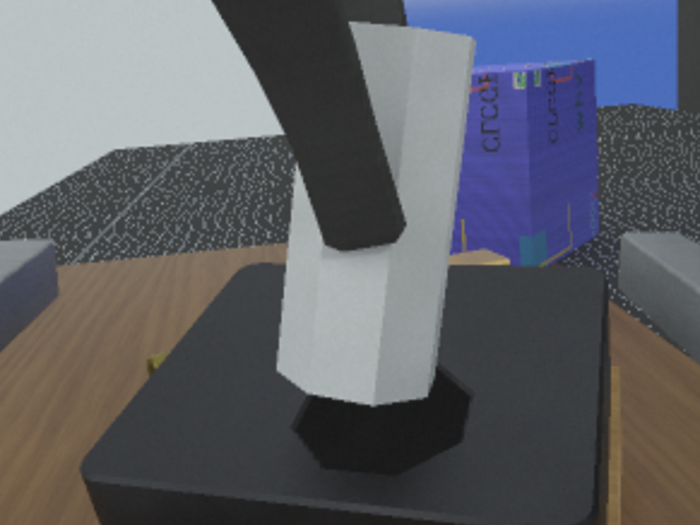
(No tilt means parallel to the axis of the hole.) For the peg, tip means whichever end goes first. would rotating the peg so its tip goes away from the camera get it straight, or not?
yes
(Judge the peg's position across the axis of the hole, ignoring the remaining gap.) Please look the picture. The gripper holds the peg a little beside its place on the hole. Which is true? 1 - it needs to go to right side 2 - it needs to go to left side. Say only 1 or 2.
1
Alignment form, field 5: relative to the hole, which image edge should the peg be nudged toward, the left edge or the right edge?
Right edge
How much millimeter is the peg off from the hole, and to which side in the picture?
3.3 mm to the left
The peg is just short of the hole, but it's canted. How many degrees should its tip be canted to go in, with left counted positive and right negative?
-16°
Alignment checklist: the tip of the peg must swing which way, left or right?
right
